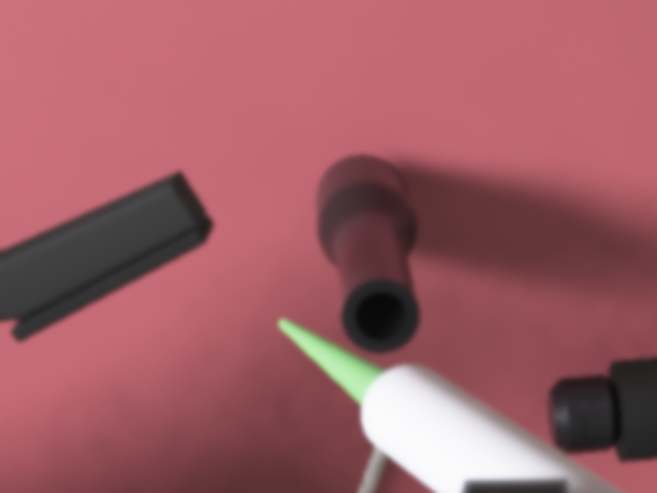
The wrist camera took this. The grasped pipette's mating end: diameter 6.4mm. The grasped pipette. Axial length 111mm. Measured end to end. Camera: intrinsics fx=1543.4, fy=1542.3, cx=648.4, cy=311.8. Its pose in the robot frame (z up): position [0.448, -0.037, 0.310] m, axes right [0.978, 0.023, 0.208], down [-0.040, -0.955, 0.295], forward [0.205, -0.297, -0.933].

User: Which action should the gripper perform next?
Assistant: Tilt the grasped pipette's rear end 21° left, pivoting on its tip. Move the grasped pipette 14.3 mm right and 3.0 mm to the far side. Then push it straight in.
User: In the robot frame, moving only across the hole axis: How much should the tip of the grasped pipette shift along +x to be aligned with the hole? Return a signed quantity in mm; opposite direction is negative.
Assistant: 14.4
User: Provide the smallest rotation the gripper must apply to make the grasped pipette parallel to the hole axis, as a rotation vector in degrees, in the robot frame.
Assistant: [1, -21, 0]
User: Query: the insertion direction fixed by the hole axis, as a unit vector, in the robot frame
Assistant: [0.00, 0.00, -1.00]
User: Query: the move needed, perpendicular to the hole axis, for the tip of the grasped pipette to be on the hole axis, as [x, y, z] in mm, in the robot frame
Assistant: [14.4, -2.7, 0.0]
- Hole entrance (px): (381, 316)
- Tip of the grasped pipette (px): (283, 323)
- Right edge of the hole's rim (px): (407, 315)
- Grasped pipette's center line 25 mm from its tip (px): (350, 370)
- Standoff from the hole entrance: 10.1 mm
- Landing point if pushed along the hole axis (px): (284, 303)
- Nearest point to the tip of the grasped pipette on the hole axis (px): (384, 336)
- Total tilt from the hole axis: 21°
